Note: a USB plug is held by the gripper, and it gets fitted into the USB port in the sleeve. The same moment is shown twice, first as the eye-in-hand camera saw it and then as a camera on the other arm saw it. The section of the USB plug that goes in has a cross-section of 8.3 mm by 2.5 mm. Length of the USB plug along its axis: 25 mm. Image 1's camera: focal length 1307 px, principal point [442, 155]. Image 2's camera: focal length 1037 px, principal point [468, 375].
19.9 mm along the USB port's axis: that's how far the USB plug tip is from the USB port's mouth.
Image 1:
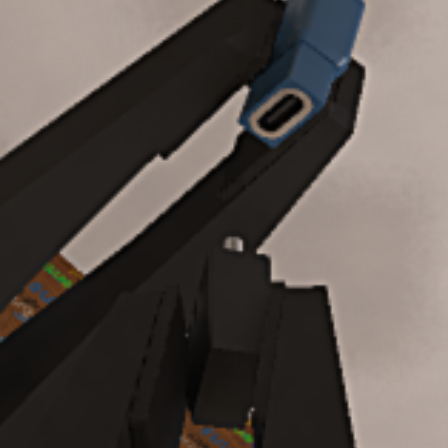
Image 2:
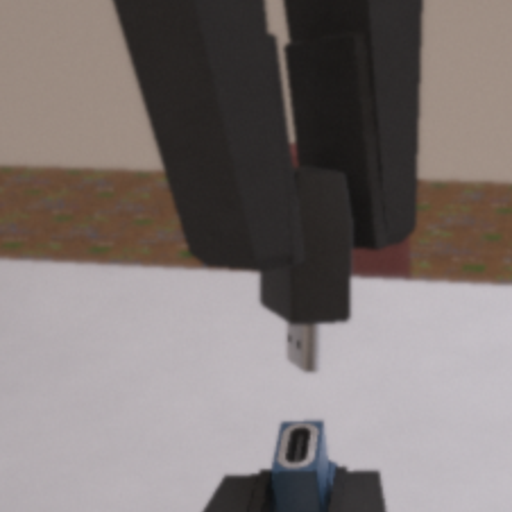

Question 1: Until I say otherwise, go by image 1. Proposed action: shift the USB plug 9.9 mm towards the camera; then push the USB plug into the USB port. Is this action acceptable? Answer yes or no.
No. Tilt the USB plug's rear end 11 degrees left and 16 degrees away from the camera, pivoting on its tip. Twist it 25 degrees clockwise, as seen from its rear end. Then make that move, and guide it straight in.
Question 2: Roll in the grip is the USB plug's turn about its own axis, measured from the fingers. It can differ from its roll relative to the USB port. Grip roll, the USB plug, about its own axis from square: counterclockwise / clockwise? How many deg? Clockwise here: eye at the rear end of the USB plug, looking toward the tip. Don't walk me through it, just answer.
clockwise, 18 degrees
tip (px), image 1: [228, 260]
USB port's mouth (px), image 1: [280, 113]
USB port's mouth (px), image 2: [298, 445]
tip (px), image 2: [303, 365]
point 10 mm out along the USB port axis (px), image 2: [290, 389]
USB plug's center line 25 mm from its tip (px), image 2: [304, 173]
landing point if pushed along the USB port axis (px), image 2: [317, 483]
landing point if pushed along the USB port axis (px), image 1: [263, 159]
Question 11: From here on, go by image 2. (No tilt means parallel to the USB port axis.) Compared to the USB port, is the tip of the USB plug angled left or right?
Left.
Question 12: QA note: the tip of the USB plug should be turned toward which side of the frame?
Right
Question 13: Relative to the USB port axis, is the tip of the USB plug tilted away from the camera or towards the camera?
towards
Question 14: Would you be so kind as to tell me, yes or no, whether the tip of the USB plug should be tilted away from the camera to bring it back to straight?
Yes
